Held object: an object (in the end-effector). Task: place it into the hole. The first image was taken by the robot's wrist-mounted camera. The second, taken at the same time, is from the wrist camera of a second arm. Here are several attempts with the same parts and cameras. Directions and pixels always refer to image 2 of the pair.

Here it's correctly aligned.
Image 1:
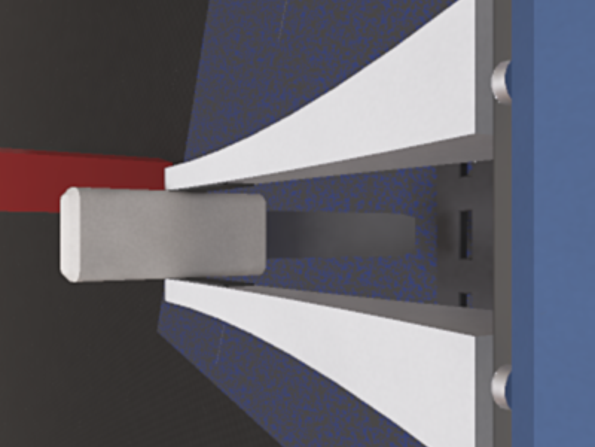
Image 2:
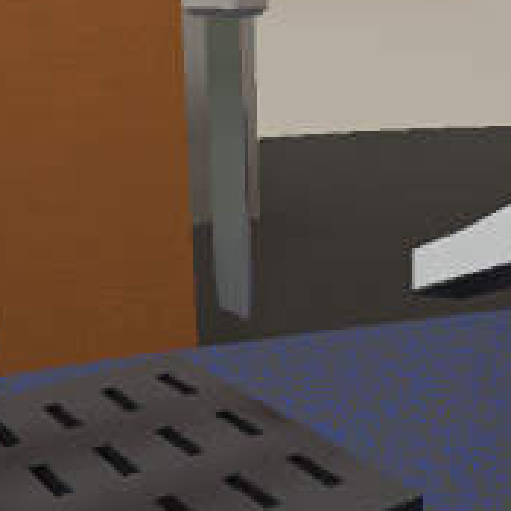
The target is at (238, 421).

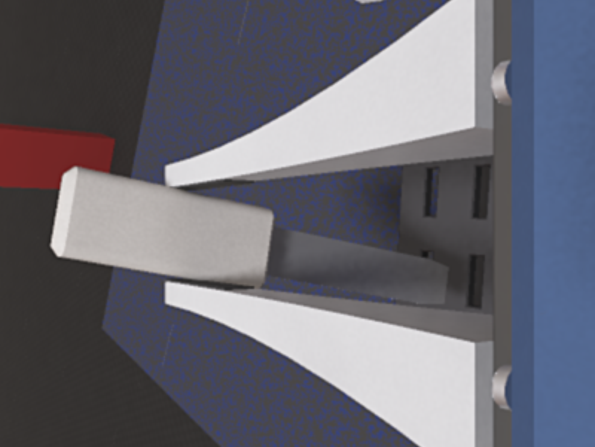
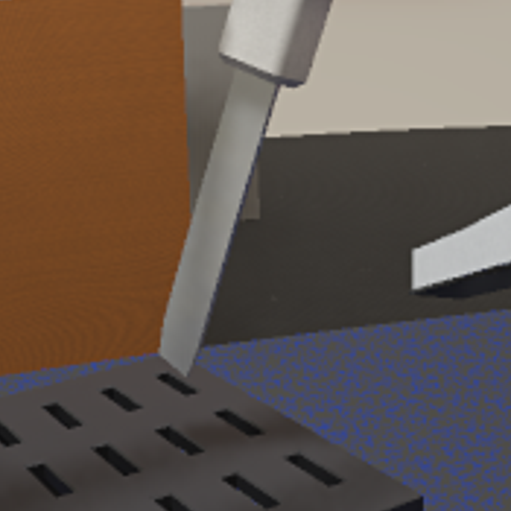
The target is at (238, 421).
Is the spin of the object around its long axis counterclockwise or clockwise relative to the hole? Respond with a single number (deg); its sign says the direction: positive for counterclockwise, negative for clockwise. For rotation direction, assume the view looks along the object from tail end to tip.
3
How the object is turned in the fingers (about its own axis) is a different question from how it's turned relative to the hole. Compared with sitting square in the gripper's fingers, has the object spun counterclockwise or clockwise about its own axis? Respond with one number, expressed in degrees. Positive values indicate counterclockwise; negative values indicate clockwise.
1
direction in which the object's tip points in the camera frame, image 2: [-0.29, 0.86, 0.42]
